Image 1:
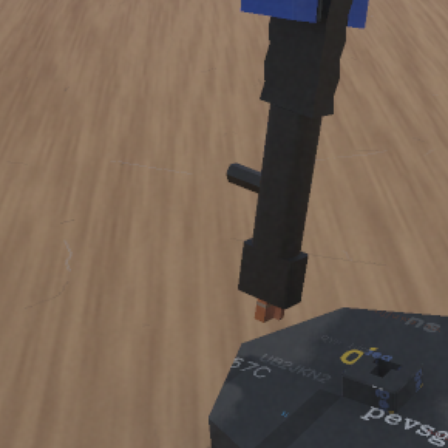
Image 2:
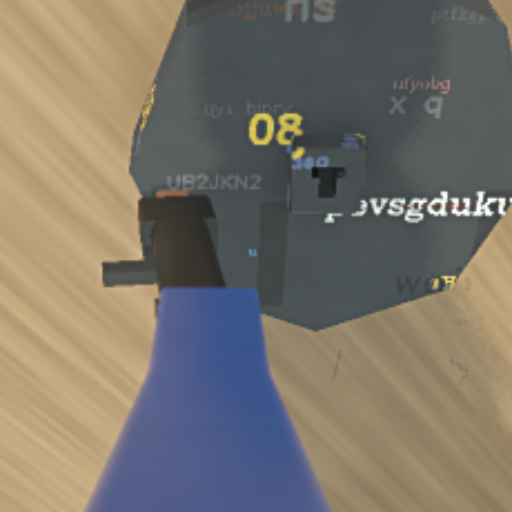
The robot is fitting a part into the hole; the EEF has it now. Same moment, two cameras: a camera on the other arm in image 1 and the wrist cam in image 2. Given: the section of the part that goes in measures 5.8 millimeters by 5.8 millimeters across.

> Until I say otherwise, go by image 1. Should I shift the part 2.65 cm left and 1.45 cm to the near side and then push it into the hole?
Not yet. That move goes the wrong way. Swing the part's rear end 10° left and 5° to the near side, pivoting on its tip. Move the part 2.65 cm right and 1.45 cm to the near side. Then guide it straight in.
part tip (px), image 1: (266, 317)
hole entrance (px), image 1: (383, 368)
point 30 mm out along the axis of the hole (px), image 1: (387, 245)
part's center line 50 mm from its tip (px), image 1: (298, 95)
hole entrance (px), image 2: (327, 182)
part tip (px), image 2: (171, 204)
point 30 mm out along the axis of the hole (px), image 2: (347, 270)
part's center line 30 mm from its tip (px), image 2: (187, 270)
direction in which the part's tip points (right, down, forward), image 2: [-0.11, -0.52, 0.85]
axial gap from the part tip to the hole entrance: 0.47 cm
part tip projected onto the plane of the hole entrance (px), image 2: (172, 191)
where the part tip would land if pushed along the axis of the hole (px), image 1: (267, 335)
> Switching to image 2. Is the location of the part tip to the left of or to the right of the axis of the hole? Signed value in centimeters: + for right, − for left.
-3.02
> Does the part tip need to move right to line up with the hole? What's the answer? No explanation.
yes
